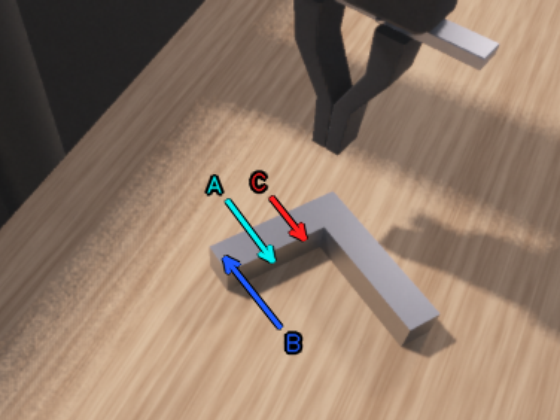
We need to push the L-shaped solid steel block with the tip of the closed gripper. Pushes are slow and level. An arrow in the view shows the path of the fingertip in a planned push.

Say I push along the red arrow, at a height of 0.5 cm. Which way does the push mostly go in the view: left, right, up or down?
down

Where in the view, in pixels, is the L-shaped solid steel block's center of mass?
(326, 258)

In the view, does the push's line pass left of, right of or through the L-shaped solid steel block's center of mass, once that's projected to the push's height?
Through it

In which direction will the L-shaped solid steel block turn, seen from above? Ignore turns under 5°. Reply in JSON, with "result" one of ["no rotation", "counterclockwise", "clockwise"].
{"result": "no rotation"}
